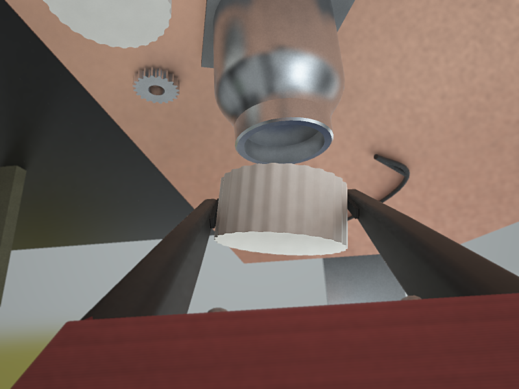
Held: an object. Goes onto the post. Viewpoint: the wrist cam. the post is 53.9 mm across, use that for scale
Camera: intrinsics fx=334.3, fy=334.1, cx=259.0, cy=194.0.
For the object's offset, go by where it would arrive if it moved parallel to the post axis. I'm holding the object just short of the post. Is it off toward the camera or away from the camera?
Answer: It's off toward the camera.

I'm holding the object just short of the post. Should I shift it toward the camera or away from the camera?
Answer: I should shift it away from the camera.

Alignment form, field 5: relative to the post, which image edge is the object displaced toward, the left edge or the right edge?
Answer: Left edge

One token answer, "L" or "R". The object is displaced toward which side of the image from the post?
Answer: L

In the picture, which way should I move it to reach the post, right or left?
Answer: right

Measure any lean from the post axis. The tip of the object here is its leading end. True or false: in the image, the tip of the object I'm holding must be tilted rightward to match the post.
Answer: False

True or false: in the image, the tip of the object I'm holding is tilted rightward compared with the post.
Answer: True

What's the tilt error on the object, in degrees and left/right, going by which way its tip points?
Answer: 8° right
